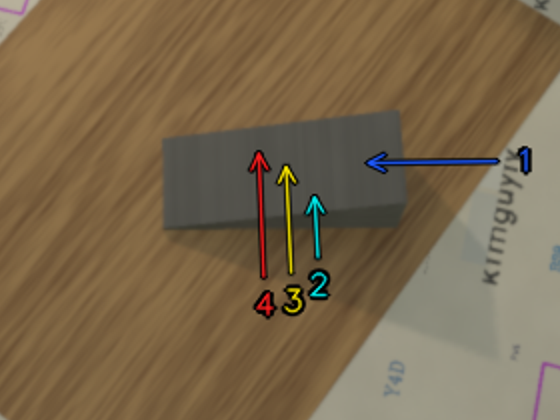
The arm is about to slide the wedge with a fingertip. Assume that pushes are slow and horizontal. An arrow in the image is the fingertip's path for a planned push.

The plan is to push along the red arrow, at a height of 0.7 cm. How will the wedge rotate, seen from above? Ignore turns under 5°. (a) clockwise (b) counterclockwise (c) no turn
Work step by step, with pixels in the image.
The push goes from (263, 277) to (258, 153).
In the image, it goes mostly up.
The center of mass is at (312, 174).
The push's line passes left of the center of mass.
Pushing up, left of the center of mass, turns it clockwise.
Answer: a
